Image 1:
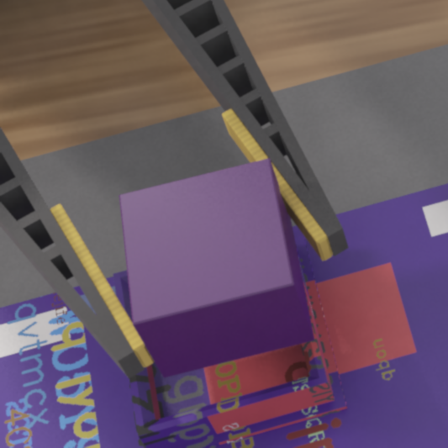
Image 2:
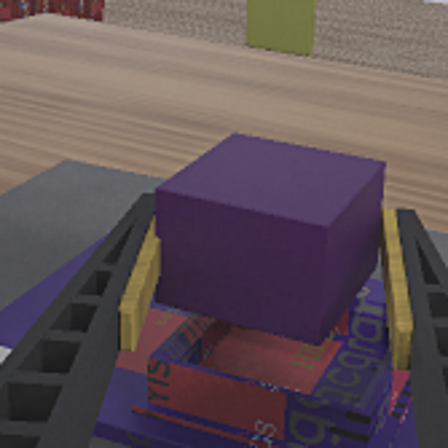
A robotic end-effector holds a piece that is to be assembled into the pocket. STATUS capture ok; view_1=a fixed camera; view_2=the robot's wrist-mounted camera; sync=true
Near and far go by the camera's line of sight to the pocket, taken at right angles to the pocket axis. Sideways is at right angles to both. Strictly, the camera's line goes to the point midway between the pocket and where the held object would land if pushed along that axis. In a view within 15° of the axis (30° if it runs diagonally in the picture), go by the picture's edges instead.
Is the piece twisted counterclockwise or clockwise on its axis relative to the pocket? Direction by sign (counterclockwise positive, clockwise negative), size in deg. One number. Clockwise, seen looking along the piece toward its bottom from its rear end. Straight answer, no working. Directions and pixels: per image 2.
-2.1
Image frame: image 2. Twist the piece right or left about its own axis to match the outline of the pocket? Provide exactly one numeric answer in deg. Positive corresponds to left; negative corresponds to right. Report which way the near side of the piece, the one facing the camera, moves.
-2.1
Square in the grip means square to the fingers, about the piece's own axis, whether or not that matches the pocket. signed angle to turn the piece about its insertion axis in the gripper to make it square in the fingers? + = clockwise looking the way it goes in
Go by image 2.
-20.3°
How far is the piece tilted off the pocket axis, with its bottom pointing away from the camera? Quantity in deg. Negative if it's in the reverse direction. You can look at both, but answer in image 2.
2.1
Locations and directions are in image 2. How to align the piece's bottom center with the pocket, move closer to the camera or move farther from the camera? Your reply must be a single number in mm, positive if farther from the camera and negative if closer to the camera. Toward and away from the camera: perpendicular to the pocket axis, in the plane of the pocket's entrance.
-0.6
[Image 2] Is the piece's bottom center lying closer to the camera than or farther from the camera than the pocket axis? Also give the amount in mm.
Farther, 0.6 mm
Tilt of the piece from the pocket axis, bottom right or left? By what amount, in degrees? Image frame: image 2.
Right, 0.6°
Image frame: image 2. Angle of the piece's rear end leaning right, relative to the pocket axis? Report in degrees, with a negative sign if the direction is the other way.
-0.6
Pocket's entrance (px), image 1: (216,326)
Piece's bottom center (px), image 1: (229,295)
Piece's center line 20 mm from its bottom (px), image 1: (204,240)
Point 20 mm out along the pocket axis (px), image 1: (192,277)
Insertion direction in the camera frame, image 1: [0.10, 0.54, 0.84]
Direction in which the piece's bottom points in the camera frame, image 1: [0.11, 0.56, 0.82]
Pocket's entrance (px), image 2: (295,331)
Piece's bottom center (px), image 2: (270,285)
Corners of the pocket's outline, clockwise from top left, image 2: (246,277), (403,313), (355,399), (175,352)
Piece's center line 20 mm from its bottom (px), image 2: (275,179)
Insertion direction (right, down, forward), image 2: [-0.05, 0.96, 0.28]
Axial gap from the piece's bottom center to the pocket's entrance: 8.3 mm
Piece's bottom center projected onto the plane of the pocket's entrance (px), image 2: (267,328)
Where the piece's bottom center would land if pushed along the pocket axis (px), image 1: (238,315)
